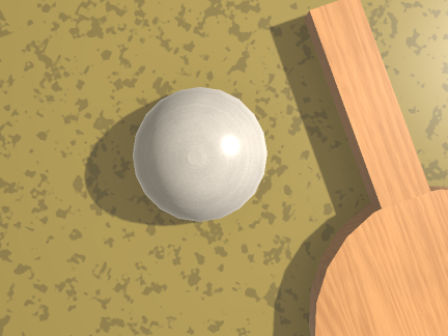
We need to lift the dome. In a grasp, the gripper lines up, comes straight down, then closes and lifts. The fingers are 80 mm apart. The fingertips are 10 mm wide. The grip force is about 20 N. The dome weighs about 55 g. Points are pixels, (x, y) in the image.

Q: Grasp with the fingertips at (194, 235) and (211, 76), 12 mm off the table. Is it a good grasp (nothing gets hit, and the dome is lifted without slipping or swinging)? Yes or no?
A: Yes
